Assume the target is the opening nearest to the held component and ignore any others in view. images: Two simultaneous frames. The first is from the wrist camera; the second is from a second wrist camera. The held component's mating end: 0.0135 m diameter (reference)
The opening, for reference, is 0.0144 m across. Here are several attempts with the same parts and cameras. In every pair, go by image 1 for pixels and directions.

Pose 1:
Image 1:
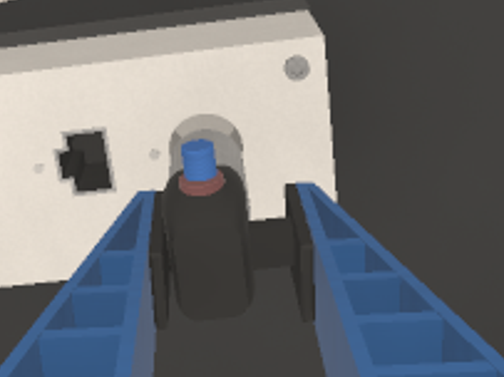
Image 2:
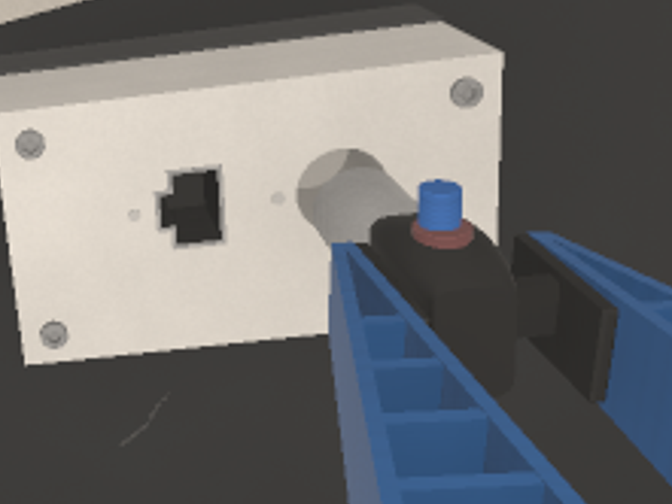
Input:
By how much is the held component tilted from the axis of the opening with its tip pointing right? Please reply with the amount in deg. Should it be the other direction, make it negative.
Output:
0.0

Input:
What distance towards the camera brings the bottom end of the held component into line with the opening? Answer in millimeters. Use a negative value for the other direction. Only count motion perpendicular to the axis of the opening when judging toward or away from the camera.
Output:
0
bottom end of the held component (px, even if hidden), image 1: [206, 162]
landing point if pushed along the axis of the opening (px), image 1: [205, 148]
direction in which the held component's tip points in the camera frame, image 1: [0.02, -0.33, 0.95]

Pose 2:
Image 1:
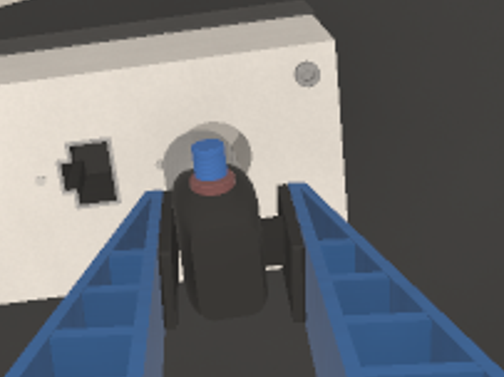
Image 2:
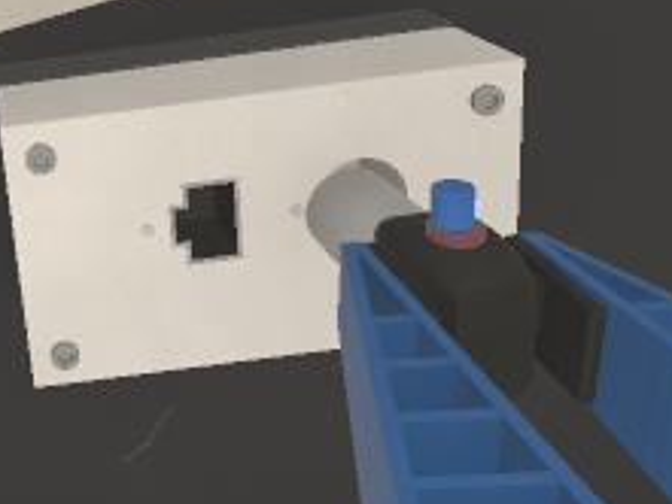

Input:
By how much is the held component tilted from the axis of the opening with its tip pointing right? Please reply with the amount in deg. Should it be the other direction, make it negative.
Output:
-2.9
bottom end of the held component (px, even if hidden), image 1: [199, 162]
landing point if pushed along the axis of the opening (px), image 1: [198, 158]
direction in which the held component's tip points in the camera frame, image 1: [-0.07, -0.32, 0.94]

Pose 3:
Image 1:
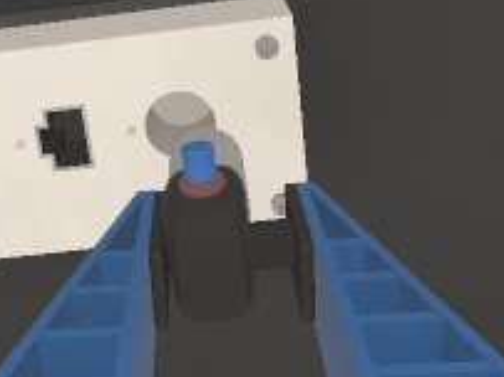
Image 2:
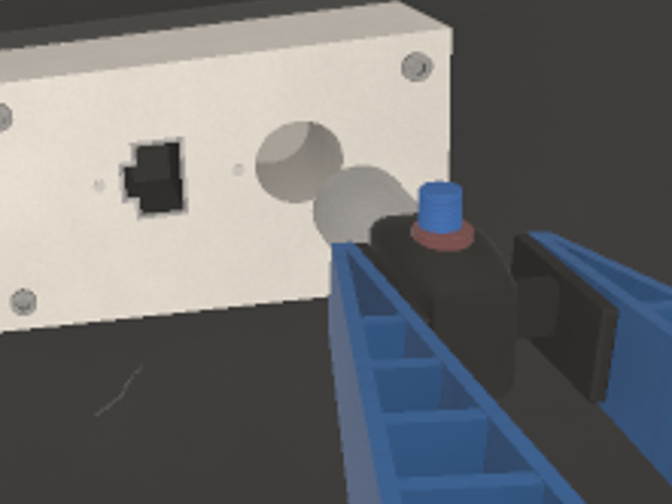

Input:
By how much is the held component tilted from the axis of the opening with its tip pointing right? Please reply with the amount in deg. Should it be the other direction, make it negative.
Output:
-0.2

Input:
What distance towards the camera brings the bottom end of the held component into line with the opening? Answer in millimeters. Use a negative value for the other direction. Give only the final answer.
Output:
+2
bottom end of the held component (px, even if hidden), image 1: [205, 160]
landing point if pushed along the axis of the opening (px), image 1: [204, 133]
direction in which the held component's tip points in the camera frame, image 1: [0.01, -0.34, 0.94]

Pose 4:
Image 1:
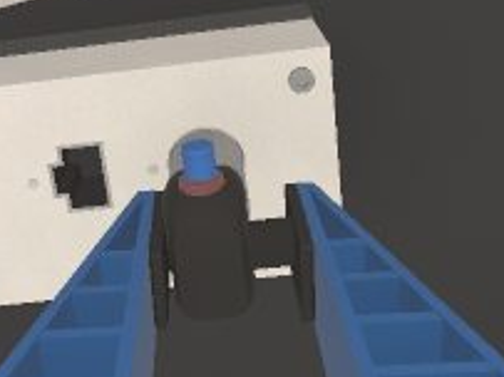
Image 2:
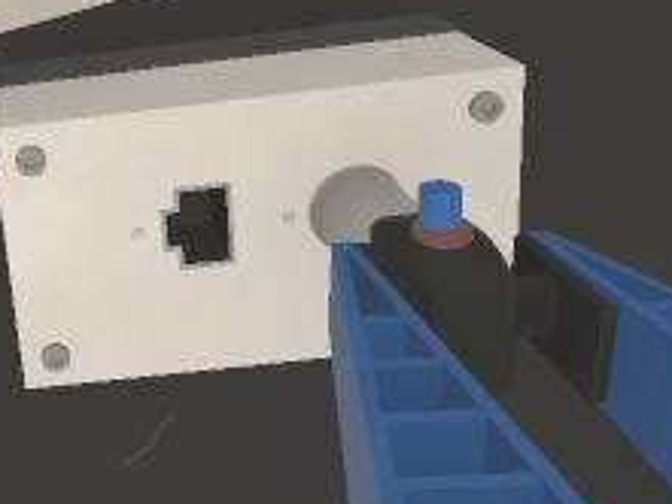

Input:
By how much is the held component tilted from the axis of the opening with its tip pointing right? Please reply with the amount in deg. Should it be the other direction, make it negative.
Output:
0.0

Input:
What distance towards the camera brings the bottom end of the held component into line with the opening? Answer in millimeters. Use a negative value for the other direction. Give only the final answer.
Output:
0
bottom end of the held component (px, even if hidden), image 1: [206, 162]
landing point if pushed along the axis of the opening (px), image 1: [206, 161]
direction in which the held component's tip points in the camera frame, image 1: [0.02, -0.33, 0.95]
